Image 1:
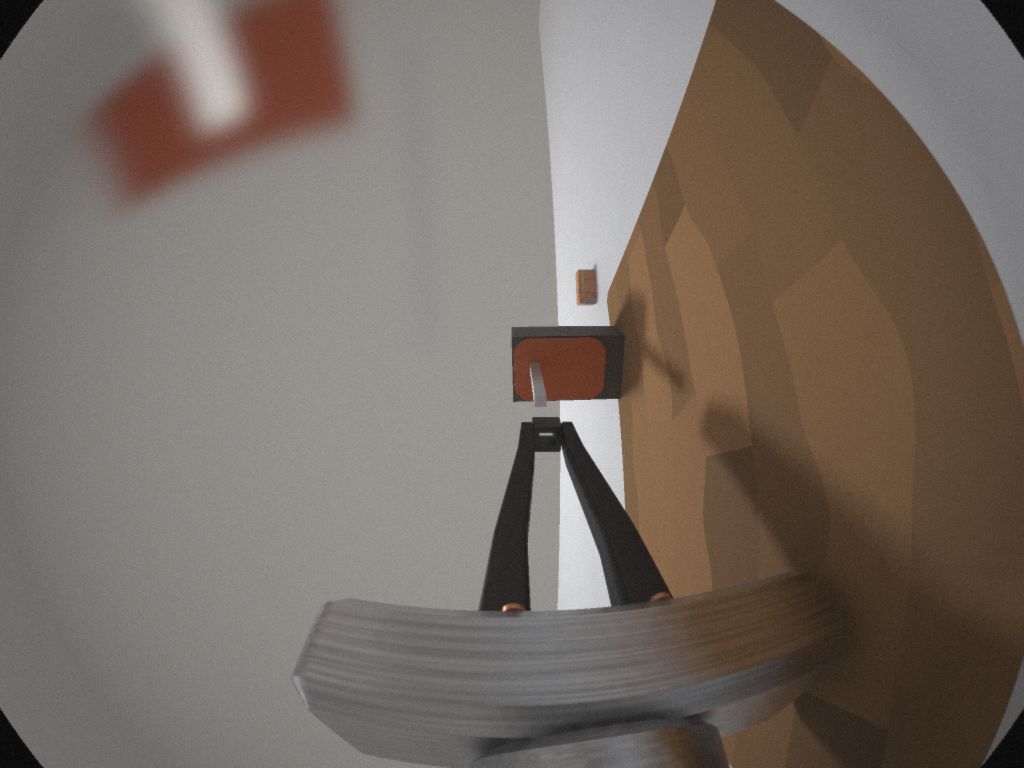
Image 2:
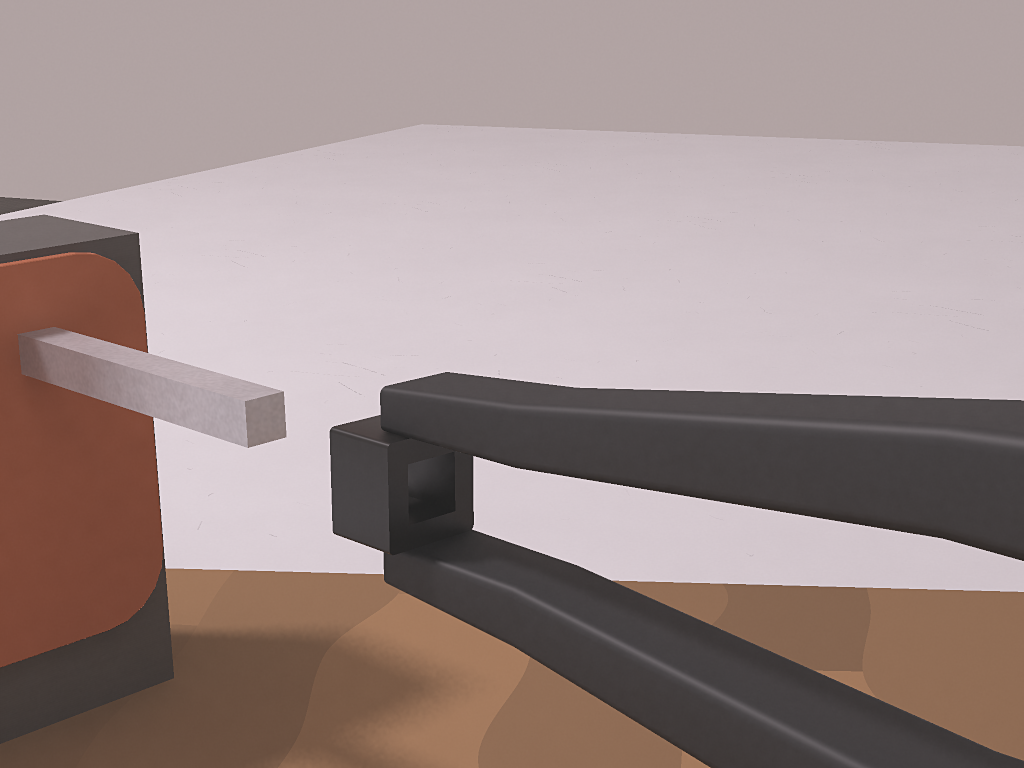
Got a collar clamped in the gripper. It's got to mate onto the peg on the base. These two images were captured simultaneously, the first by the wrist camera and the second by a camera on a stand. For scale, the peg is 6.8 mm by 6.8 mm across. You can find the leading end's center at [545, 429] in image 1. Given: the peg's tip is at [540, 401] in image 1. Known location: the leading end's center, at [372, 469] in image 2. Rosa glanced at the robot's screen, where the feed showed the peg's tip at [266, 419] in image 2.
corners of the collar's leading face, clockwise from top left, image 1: [532, 416], [559, 416], [558, 440], [531, 440]
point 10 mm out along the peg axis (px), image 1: [541, 409]
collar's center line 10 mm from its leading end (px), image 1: [547, 438]
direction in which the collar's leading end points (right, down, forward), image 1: [0.00, -0.37, 0.93]
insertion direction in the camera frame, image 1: [0.00, -0.37, 0.93]
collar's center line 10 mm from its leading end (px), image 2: [425, 486]
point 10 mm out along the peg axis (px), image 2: [310, 433]
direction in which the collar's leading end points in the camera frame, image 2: [-0.71, -0.17, 0.68]
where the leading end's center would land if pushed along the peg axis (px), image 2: [246, 429]
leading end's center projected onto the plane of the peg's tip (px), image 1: [541, 407]
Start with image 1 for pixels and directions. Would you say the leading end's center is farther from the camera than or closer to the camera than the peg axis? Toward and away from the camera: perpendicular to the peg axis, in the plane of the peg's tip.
farther
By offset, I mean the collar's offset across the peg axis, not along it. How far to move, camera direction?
3.5 mm toward the camera.
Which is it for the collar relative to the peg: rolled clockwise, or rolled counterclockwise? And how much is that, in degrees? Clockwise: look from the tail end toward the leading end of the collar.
1 degree clockwise
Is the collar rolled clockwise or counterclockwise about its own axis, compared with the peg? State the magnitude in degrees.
1 degree clockwise
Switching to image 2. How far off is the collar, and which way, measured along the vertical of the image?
2.2 mm toward the bottom
